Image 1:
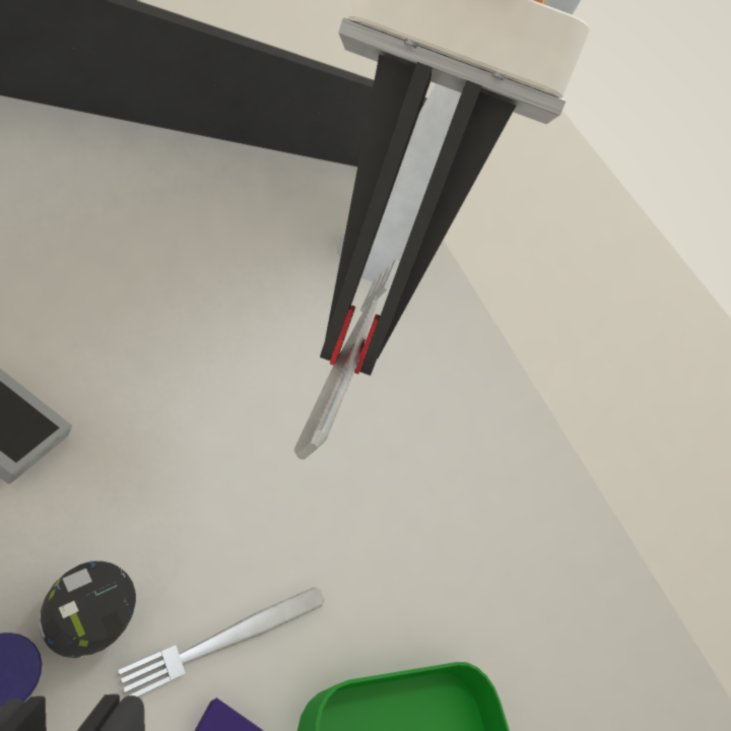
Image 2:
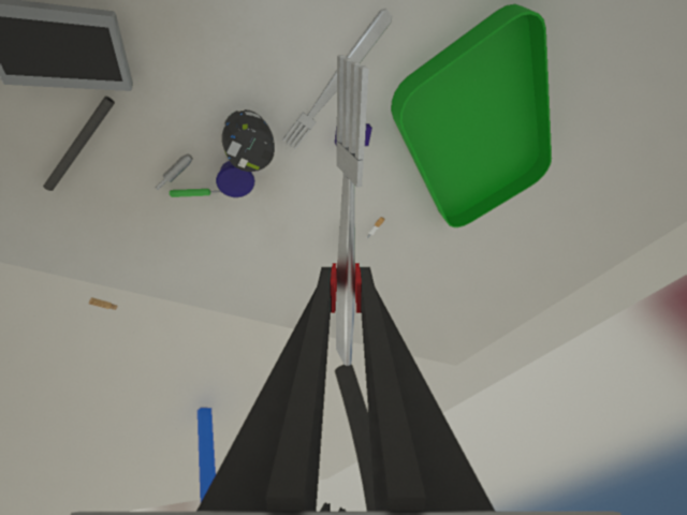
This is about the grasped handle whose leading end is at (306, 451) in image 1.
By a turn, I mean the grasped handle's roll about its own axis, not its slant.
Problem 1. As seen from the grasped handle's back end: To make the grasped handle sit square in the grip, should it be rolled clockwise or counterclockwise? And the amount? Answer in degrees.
clockwise, 24°
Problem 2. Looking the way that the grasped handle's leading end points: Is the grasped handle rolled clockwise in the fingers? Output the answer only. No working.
no
